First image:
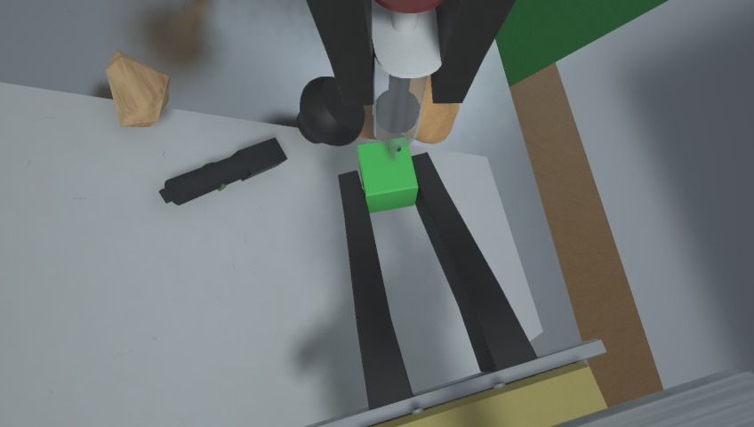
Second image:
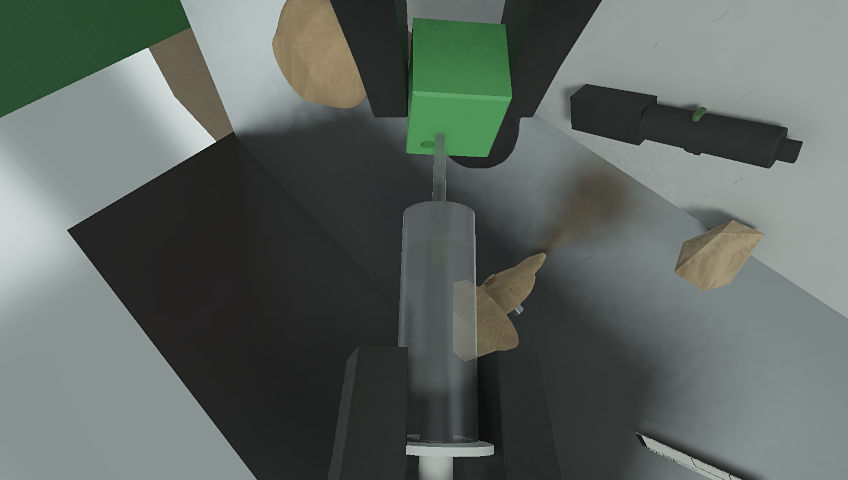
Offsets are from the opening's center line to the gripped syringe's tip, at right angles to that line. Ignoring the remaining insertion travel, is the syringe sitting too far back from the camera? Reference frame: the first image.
No.
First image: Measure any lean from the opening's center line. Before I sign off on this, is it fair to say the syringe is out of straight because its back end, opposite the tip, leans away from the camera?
Yes
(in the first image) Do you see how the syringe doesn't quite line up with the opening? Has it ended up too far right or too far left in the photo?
It's ended up too far left.
